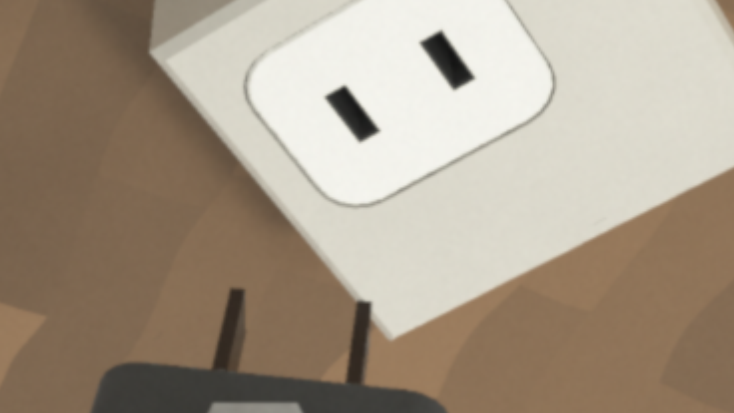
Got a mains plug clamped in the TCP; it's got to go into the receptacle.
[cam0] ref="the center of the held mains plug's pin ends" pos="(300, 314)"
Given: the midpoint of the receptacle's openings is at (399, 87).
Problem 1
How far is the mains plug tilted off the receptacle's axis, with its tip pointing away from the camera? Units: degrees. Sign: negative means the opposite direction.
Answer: -3

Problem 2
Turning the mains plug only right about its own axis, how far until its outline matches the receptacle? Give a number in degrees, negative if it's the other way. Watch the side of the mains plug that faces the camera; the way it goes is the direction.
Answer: -34

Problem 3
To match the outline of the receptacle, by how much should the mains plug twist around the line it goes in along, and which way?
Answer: Anticlockwise, 34°.

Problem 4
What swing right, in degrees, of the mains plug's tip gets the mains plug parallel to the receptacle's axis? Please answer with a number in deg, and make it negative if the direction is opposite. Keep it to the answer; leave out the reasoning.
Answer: -9

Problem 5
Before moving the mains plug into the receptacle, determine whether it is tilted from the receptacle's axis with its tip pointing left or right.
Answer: Right

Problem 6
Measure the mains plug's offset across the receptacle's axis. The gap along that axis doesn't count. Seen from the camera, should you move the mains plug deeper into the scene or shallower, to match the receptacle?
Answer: Shallower

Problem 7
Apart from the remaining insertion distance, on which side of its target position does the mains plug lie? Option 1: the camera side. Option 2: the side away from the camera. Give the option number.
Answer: 2

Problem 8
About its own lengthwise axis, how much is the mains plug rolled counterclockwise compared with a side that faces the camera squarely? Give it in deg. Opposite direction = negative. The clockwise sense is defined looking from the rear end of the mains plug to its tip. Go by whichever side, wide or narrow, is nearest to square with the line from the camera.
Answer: +7

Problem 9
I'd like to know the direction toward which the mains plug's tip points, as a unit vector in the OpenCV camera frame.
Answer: [0.15, -0.61, 0.78]

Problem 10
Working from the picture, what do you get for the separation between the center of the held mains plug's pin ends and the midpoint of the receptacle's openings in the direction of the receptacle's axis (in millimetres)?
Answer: 30.8

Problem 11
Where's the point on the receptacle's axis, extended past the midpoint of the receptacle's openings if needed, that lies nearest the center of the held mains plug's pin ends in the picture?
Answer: (422, 252)

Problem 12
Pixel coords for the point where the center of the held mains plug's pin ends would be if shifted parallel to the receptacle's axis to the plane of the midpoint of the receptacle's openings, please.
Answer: (294, 145)

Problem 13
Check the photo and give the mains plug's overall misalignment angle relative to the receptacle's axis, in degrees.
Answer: 10
